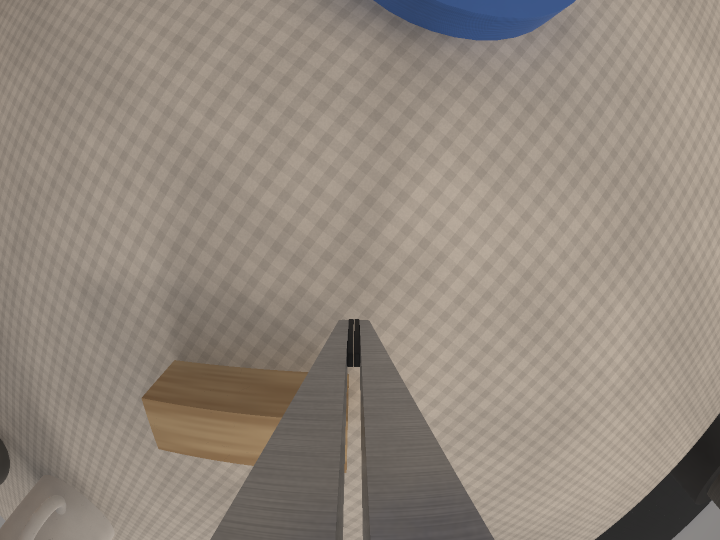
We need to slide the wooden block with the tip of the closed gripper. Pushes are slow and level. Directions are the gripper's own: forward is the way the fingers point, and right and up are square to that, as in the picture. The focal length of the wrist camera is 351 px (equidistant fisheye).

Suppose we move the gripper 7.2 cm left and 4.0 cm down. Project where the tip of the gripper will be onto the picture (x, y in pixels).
[190, 400]

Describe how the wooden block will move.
It slides, and turns counterclockwise by about 15° (seen from above).

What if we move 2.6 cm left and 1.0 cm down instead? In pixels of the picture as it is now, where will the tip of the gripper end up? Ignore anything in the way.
[286, 348]
